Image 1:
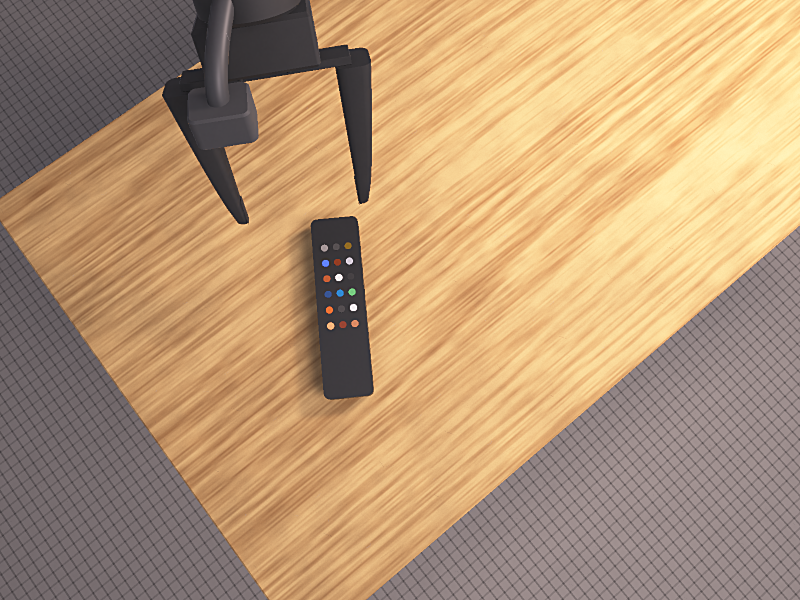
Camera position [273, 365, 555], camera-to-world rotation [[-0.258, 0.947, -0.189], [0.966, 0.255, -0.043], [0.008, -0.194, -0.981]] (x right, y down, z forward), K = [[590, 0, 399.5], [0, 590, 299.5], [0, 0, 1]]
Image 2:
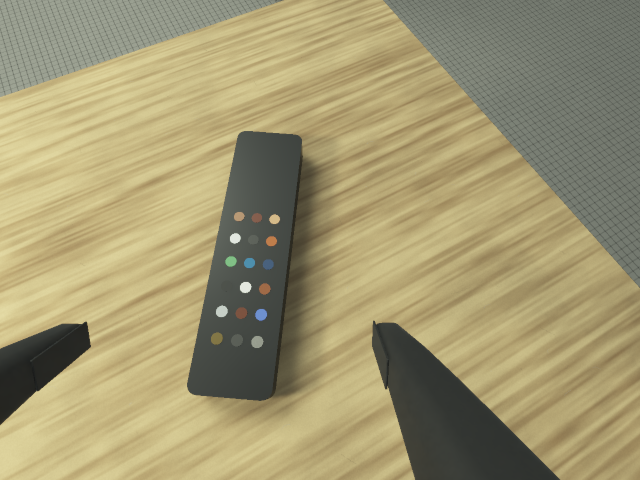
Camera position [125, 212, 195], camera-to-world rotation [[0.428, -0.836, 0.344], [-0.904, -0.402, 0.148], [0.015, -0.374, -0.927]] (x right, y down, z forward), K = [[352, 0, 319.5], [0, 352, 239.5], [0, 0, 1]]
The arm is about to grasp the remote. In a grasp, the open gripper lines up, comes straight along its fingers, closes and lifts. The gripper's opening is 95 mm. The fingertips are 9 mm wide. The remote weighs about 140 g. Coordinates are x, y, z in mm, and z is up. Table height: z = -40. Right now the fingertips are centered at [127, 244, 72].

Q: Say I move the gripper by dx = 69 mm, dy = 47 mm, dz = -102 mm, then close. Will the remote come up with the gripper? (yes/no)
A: yes
